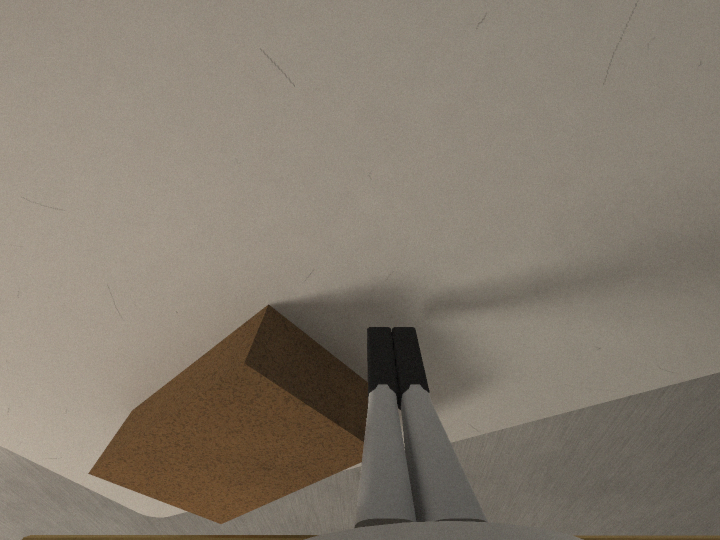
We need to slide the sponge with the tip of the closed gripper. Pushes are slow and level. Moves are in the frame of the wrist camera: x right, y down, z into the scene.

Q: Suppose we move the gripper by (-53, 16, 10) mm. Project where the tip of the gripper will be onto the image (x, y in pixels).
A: (238, 374)

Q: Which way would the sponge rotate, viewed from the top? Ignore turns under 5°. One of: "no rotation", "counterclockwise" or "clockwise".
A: counterclockwise
